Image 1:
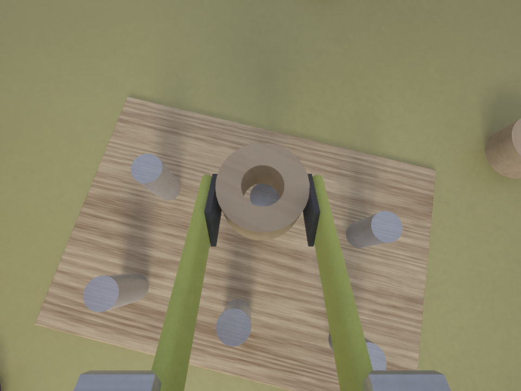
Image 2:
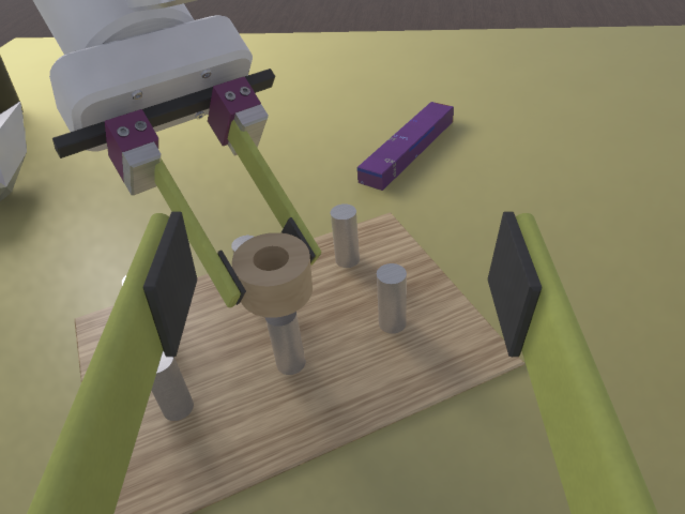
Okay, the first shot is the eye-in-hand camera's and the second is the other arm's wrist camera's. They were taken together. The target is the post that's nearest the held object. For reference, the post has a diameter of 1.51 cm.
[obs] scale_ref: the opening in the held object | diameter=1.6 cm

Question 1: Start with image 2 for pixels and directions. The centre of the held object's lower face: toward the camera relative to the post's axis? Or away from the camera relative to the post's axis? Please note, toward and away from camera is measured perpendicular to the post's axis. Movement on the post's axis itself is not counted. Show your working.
Image 2: leading end at [275, 289], post at [280, 314]
Image 1: leading end at [261, 200], post at [265, 197]
Let g be the gap along the axis, d the offset away from image 2's camera, and s the offset to the right in image 2
s ≈ 0.2 mm
In image 2 it looks 11.6 mm out along the axis: 0.7 g + 0.72 d = 11.6
In image 1 it looks -2.0 mm out along the axis: 0.24 g - 0.94 d + 0.22 s = -2.0
Solving: g = 11.4 mm, d = 5.1 mm
Final answer: Away

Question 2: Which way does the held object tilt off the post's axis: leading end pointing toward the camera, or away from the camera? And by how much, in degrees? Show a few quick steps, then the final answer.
If it were straight, the held object would be seen about 47° from end-on
It's seen about 44° from end-on
Its upper end leans 47 - 44 = 3° toward the camera, so its leading end points away from the camera
Final answer: Away, 3°
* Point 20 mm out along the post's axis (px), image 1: [267, 185]
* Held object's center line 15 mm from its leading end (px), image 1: [262, 190]
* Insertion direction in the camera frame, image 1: [-0.04, 0.24, 0.97]
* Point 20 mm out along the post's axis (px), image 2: [274, 284]
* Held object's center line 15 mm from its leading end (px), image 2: [272, 267]
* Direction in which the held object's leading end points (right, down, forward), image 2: [0.03, 0.73, 0.68]
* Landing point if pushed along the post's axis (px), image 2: [279, 306]
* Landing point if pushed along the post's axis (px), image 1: [260, 206]

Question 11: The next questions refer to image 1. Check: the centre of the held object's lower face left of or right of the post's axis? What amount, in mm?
Left, 2.3 mm

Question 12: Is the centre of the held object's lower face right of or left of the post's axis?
Left
